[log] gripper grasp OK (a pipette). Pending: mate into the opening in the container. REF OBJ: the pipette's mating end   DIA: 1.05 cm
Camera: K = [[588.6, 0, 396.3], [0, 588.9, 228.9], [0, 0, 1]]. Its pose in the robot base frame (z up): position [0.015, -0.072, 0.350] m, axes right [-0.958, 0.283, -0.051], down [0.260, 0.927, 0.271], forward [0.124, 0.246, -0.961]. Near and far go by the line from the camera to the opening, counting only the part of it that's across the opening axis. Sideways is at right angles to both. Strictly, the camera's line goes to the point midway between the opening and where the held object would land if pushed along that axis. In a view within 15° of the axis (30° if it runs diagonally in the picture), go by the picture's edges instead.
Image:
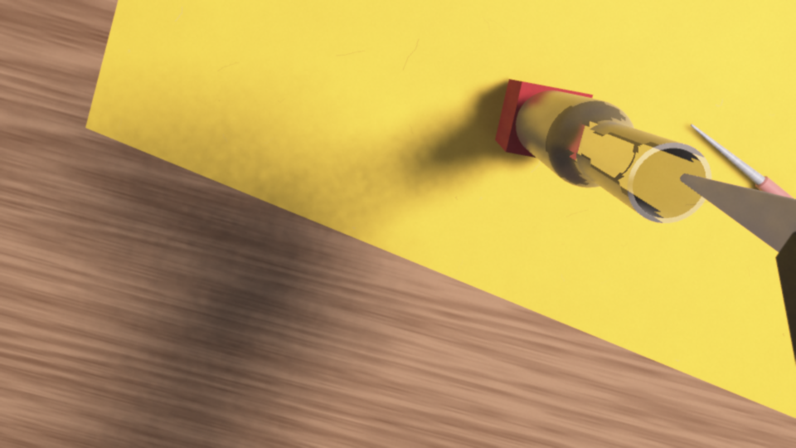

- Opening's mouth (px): [669, 183]
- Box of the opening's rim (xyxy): [632, 148, 705, 218]
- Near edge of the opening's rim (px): [637, 168]
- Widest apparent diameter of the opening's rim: 76 px
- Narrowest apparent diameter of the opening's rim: 67 px
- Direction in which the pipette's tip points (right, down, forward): [0.06, -0.27, 0.96]
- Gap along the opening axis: 10.7 mm
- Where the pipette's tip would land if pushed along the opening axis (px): [666, 170]

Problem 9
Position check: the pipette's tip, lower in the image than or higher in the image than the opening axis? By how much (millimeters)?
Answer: Higher, 2.7 mm

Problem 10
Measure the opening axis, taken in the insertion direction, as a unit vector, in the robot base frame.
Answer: [0.00, 0.00, -1.00]

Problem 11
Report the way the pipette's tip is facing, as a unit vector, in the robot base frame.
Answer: [-0.01, 0.00, -1.00]

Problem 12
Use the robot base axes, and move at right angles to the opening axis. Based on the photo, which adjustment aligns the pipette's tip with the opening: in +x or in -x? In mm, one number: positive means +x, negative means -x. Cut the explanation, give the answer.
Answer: 0.0

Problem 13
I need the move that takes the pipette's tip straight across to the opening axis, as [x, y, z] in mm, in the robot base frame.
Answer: [0.0, 3.6, 0.0]

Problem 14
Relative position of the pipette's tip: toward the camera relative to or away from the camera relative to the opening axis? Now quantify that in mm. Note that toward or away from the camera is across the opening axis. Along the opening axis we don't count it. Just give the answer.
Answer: Toward, 2.4 mm

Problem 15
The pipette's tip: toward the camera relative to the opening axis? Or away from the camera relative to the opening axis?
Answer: Toward

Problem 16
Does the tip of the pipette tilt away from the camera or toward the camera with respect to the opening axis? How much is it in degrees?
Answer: Away, 0.3 degrees
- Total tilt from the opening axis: 0.4 degrees
